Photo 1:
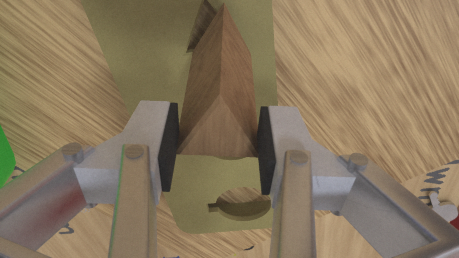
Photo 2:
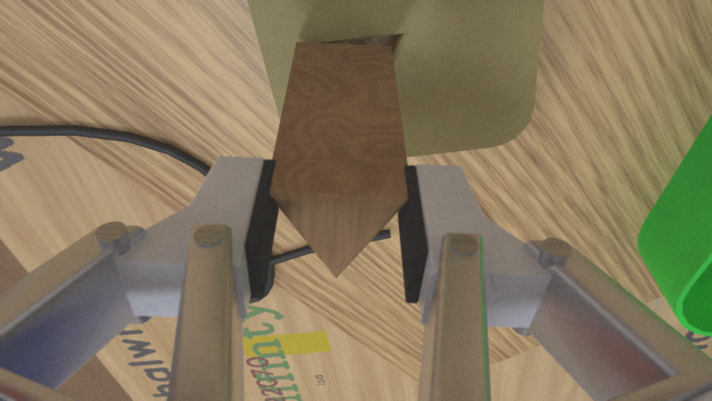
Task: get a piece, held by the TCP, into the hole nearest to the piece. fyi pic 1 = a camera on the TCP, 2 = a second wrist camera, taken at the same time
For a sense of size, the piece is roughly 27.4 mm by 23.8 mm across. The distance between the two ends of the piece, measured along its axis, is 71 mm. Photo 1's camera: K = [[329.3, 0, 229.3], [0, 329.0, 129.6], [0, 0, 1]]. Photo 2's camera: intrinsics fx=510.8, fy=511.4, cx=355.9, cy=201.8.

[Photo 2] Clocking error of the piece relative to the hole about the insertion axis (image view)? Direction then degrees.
CW 11 deg
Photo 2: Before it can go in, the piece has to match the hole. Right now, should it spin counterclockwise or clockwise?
counterclockwise
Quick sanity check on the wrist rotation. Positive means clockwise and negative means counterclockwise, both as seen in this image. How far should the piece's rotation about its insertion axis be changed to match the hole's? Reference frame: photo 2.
-11°
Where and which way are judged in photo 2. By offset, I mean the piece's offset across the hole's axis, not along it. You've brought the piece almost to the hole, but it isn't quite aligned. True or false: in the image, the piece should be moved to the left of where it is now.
False
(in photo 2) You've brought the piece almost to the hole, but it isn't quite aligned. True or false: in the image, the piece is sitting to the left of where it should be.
True
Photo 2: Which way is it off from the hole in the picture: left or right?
Left
